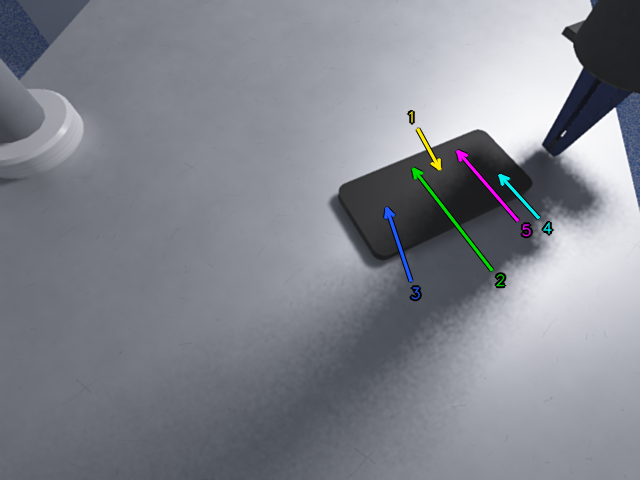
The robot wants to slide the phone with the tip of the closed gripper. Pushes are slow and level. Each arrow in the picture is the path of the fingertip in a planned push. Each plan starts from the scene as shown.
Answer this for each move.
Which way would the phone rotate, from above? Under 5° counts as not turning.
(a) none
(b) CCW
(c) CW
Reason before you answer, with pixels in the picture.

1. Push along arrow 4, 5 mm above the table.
Center of mass: [434, 189]
Path: [538, 217] to [500, 175]
Looking along the push, its line passes 57 mm right of the center of mass.
Pushing on the right turns it counterclockwise.
Answer: b

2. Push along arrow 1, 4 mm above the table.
Center of mass: [434, 189]
Path: [418, 129] to [439, 168]
Looking along the push, its line passes 13 mm left of the center of mass.
Pushing on the left turns it clockwise.
Answer: c
